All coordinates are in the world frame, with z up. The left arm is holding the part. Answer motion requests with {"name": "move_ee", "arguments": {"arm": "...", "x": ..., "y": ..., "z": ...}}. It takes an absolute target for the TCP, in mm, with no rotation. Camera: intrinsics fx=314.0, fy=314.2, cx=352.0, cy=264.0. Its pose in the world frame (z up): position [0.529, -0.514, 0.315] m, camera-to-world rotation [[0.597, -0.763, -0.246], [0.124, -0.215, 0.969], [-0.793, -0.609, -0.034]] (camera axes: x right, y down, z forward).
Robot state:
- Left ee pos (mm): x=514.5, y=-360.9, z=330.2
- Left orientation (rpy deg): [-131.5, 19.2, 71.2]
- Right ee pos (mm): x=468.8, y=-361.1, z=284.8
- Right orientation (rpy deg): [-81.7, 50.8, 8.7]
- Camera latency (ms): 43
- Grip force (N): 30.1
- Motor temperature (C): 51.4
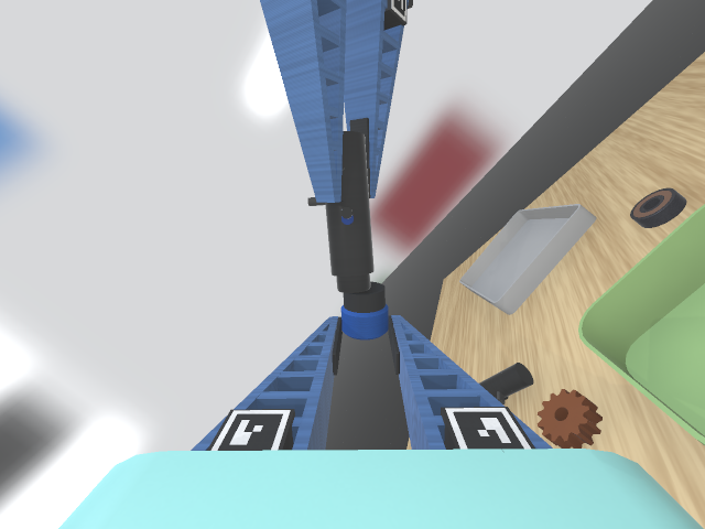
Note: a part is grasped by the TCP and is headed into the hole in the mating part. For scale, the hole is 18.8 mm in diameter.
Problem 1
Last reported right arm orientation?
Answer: [-81.7, 50.8, 8.7]
